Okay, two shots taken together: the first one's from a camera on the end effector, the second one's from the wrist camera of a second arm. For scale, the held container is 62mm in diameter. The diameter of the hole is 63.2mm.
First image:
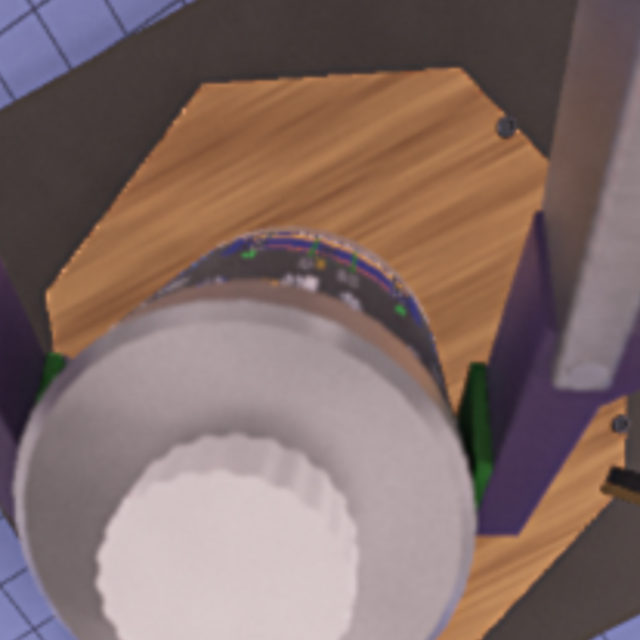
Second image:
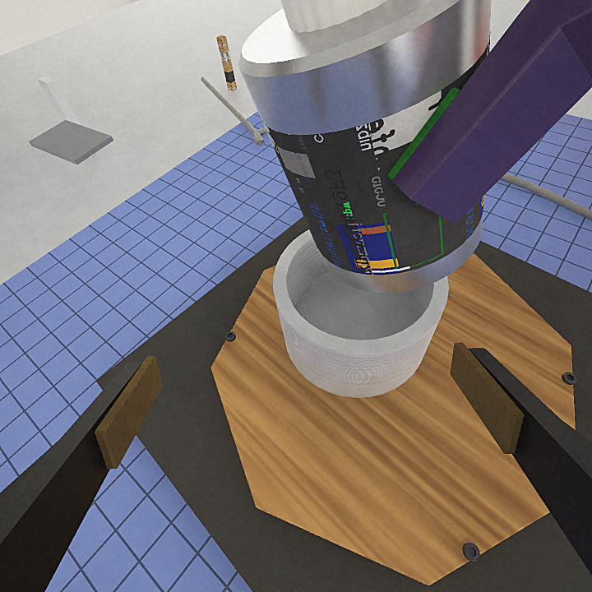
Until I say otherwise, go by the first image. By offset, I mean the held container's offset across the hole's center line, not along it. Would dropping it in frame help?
Yes
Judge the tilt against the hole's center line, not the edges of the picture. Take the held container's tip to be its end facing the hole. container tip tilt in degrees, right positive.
8
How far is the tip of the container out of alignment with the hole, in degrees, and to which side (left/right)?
8 degrees, right
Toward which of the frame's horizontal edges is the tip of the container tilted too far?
Toward the top edge
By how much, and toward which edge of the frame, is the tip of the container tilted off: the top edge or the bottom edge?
13° toward the top edge
